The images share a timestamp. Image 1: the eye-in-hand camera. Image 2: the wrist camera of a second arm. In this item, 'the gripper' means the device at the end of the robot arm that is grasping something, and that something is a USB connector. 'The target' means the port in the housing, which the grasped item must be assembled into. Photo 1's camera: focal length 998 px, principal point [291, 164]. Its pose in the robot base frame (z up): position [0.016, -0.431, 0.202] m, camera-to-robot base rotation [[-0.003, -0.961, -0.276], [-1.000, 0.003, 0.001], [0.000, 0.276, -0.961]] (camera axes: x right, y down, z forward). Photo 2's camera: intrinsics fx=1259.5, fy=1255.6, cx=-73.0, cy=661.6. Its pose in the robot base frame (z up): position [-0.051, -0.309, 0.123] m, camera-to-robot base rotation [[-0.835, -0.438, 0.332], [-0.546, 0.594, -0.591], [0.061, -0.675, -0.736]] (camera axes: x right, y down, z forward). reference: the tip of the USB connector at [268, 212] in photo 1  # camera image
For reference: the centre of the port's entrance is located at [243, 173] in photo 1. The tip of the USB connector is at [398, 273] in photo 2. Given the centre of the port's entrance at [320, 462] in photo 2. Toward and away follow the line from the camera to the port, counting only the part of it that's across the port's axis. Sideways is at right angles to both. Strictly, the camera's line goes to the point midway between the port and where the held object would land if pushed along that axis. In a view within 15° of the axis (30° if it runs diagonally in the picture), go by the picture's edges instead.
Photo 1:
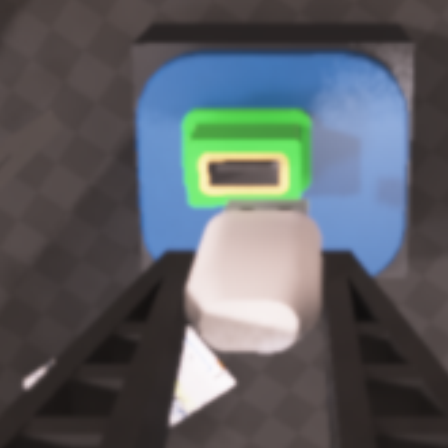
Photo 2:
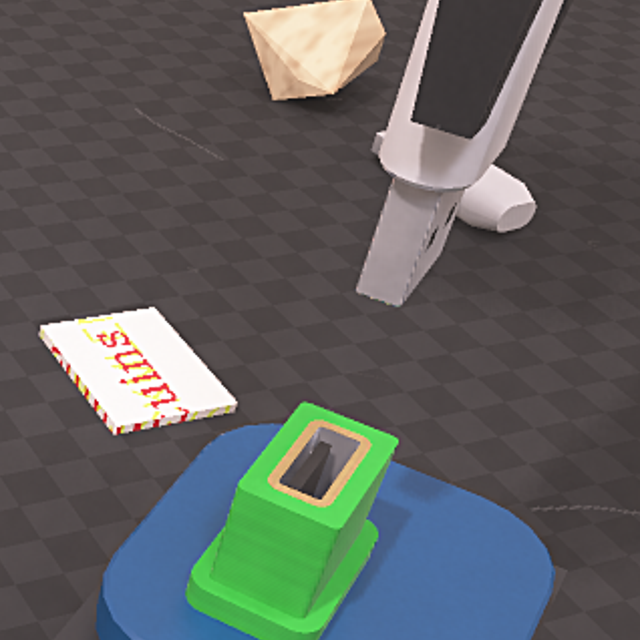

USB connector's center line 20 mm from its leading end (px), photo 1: [259, 261]
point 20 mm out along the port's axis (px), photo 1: [237, 211]
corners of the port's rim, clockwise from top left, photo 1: [206, 159], [280, 159], [280, 187], [207, 187]
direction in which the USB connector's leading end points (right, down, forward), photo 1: [0.03, -0.27, 0.96]
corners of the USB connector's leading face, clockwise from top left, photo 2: [396, 239], [440, 254], [399, 309], [353, 293]
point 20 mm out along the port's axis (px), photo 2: [382, 294]
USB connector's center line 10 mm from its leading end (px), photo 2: [433, 174]
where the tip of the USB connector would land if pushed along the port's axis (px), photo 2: [335, 441]
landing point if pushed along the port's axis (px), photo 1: [270, 173]
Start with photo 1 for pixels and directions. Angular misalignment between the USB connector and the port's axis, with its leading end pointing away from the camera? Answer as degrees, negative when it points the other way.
0
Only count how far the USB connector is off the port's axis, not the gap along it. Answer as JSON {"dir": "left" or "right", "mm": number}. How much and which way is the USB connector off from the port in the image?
{"dir": "right", "mm": 4.5}
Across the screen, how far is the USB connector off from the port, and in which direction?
4.5 mm to the right
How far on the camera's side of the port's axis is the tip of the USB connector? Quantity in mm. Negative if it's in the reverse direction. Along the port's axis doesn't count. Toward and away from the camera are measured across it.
0.6
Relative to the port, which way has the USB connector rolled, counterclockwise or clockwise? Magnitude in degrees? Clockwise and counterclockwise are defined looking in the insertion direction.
0 degrees
